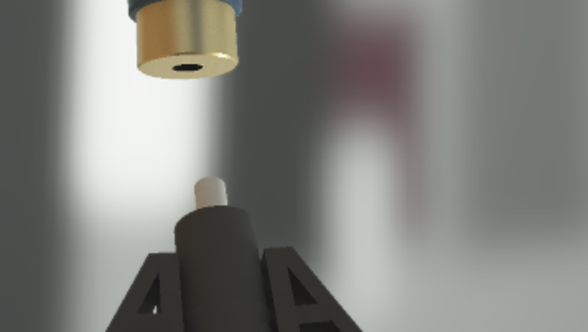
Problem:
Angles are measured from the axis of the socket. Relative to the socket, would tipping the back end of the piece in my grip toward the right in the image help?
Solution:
No

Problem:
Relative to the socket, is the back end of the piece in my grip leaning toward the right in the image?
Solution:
Yes

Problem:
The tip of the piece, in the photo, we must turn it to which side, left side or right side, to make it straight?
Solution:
right

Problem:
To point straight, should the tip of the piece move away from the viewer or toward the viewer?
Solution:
toward

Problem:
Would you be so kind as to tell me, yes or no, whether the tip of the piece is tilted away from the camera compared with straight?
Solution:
Yes

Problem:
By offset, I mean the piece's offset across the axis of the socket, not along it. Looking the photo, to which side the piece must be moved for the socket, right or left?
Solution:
Left
